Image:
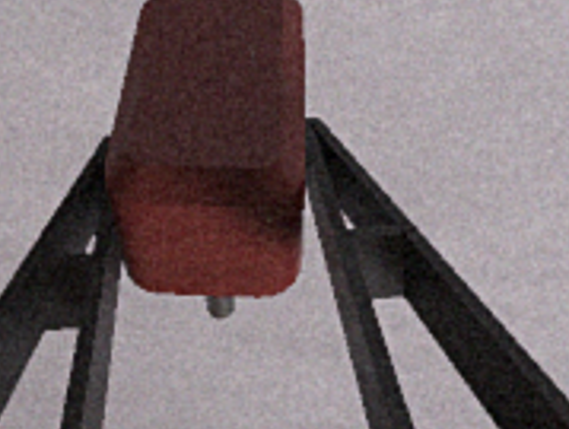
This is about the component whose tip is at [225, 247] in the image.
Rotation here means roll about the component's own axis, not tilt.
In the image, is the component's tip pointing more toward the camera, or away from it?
away

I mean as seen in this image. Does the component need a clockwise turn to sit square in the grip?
no

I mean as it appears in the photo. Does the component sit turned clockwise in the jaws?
yes

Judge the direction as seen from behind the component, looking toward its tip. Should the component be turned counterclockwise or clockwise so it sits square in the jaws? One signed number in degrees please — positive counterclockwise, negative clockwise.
+8.1
